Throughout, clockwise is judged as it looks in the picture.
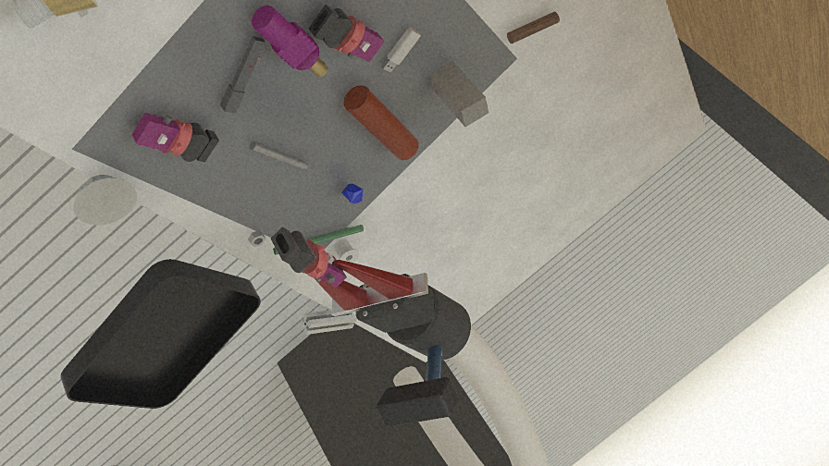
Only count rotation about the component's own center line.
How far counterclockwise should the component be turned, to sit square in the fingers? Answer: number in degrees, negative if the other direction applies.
-31
